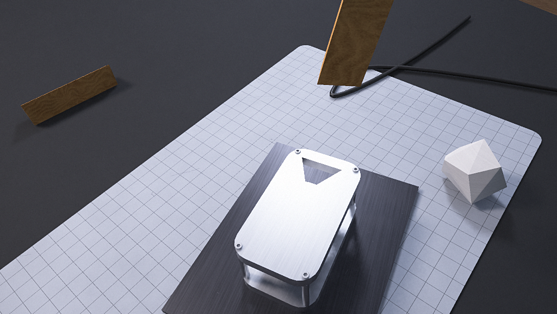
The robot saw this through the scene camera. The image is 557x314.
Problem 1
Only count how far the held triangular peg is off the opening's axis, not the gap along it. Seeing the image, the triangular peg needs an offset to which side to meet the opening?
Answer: The left
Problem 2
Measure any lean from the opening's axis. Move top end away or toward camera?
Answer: toward
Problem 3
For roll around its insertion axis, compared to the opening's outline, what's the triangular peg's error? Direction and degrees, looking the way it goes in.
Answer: Clockwise 15°
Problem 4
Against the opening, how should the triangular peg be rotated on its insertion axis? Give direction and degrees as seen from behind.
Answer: Anticlockwise 15°
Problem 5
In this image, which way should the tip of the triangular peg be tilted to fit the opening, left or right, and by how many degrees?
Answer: Right, 15 degrees
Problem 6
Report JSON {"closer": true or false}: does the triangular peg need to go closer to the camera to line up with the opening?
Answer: {"closer": false}
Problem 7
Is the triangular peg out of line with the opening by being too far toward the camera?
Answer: Yes
